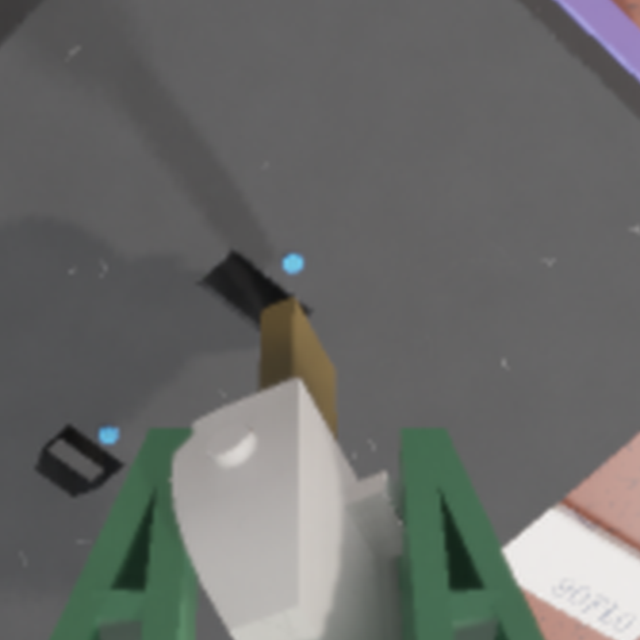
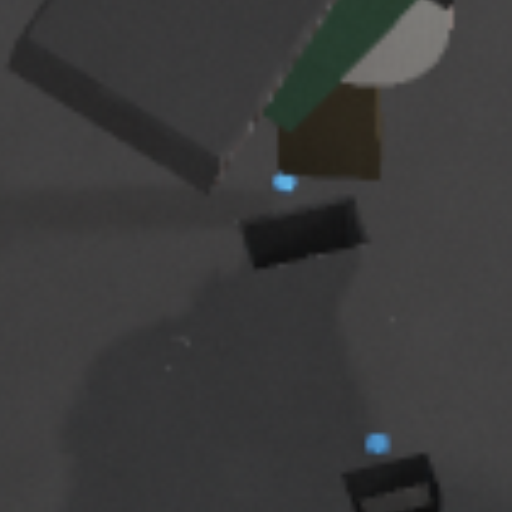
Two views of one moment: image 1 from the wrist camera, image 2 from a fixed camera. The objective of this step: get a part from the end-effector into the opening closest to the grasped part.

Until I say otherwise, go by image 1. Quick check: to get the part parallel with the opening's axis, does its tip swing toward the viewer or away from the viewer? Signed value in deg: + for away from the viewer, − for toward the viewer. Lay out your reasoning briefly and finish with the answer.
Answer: Tip at (298, 337)
30 mm back along its center line: (298, 513)
If it were straight, that would be at (319, 518)
The difference has a component of 6.6 px toward the viewer
At about 9.05 px/mm, that's 6.6 / 9.05 = 0.7 mm
Its tail end leans asin(0.7 / 30) = 1° that way, so its tip points away from the viewer
Answer: -1

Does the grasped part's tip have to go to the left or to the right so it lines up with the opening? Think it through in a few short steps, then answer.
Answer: Tip at (298, 337), opening at (255, 297)
Gap along the axis ≈ 7.4 mm
Pushed straight in, it lands at (294, 301)
Its miss has a component of 38.0 px to the right
Scale that way ≈ 9.45 px/mm
Offset = 38.0 / 9.45 = 4.0 mm
Answer: Left

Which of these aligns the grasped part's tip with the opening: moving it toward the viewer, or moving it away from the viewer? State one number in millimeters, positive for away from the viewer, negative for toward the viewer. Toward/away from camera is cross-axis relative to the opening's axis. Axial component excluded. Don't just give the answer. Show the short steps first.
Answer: Image 1: tip at (298, 337), opening at (255, 297)
Image 2: tip at (331, 161), opening at (302, 232)
Let g be the gap along the axis, d the offset away from image 1's camera, and s the offset to the right in image 1
s ≈ 4.0 mm
In image 1 it looks 4.5 mm out along the axis: 0.5 g + 0.86 d - 0.02 s = 4.5
In image 2 it looks 6.7 mm out along the axis: 0.54 g - 0.33 d + 0.78 s = 6.7
Solving: g = 7.3 mm, d = 1.1 mm
Answer: -1.1

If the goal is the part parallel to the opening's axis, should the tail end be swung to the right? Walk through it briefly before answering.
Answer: Tip at (298, 337)
30 mm back along its center line: (298, 513)
If it were straight, that would be at (319, 518)
The difference has a component of 20.7 px to the left
At about 11.68 px/mm, that's 20.7 / 11.68 = 1.8 mm
Its tail end leans asin(1.8 / 30) = 3° that way, so its tip points to the right
Answer: Yes

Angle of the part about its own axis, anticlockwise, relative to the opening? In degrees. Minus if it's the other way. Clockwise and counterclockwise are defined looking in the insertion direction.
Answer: -21

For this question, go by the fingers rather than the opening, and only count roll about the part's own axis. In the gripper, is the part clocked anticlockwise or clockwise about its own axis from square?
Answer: Anticlockwise

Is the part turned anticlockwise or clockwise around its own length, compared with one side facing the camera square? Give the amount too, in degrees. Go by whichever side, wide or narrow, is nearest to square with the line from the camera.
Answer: Anticlockwise, 26°
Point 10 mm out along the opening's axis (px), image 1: (259, 346)
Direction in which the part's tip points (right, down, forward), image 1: [-0.01, -0.28, 0.96]
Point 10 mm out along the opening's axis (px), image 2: (304, 175)
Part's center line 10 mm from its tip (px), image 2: (328, 106)
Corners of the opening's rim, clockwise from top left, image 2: (239, 224), (348, 198), (364, 240), (254, 267)
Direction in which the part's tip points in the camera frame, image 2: [0.07, 0.63, 0.78]
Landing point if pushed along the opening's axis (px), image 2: (329, 204)

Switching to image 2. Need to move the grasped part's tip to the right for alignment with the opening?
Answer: No

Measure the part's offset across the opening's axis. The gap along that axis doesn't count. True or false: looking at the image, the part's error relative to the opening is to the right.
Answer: True

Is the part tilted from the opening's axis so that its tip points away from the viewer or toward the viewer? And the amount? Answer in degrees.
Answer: Away, 3°

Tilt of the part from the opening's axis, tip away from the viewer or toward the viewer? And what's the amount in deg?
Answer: Away, 3°
